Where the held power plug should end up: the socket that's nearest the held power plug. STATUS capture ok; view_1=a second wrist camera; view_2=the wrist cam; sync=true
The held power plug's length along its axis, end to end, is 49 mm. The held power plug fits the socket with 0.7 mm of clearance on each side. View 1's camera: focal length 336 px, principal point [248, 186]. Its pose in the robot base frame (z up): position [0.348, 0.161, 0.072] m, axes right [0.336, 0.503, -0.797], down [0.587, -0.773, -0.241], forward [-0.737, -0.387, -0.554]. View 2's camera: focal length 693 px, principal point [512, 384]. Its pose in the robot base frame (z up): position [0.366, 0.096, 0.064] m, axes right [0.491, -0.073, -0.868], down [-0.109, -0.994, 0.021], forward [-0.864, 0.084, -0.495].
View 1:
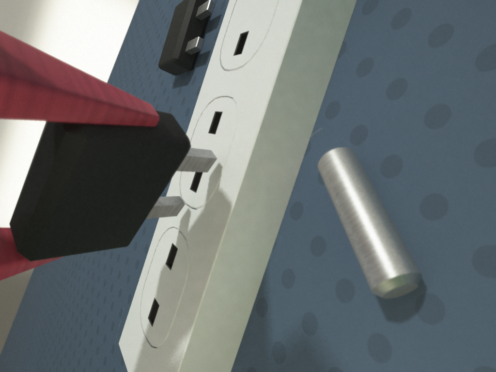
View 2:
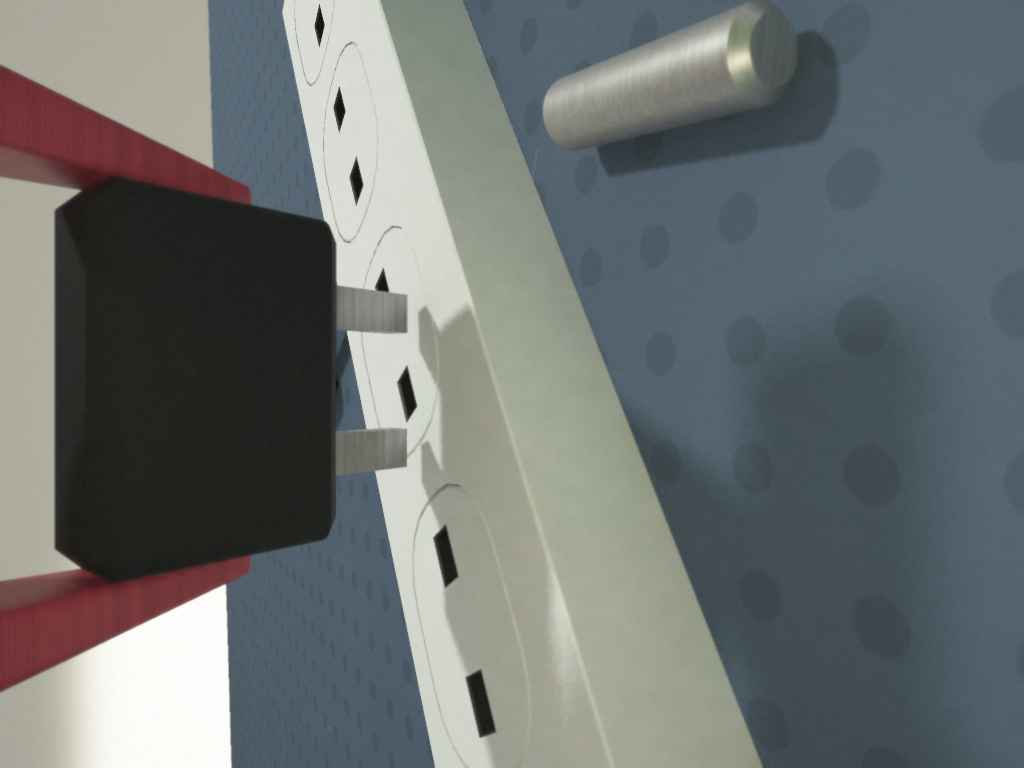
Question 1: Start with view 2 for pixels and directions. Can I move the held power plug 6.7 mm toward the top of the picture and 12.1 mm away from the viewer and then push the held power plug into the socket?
Not yet. Tilt the held power plug's back end 20.9° away from the viewer, pivoting on its tip. Turn it 31.6° anticlockwise, as seen from its back end. Then make that move, and guide it straight in.
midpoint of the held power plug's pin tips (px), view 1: [194, 184]
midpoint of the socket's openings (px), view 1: [205, 151]
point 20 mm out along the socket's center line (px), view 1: [153, 133]
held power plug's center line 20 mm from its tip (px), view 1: [143, 184]
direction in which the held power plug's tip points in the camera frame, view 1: [0.63, 0.00, 0.77]
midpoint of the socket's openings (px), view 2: [394, 342]
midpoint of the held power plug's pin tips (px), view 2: [401, 380]
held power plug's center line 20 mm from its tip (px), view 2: [296, 380]
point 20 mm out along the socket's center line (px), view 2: [282, 341]
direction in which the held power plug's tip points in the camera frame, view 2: [0.63, 0.00, 0.77]
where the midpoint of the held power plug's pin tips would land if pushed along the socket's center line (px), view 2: [419, 380]
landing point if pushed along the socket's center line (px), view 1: [202, 187]
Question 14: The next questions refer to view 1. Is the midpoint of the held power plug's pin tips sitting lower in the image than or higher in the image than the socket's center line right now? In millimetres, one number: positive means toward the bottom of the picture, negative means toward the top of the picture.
12.4
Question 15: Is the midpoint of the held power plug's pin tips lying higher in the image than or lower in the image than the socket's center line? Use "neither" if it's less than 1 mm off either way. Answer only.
lower
